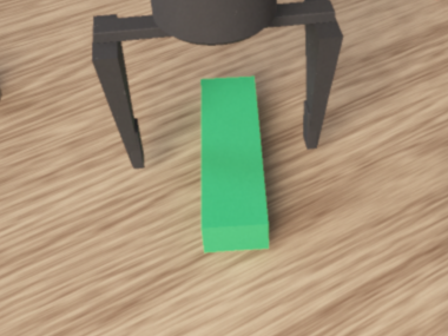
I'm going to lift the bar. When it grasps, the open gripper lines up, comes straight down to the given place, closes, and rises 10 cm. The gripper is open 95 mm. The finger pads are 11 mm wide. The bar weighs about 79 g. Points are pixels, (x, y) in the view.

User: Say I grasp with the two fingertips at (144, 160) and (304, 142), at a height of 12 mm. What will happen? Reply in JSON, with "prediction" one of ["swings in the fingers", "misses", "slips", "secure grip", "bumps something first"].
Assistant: {"prediction": "secure grip"}
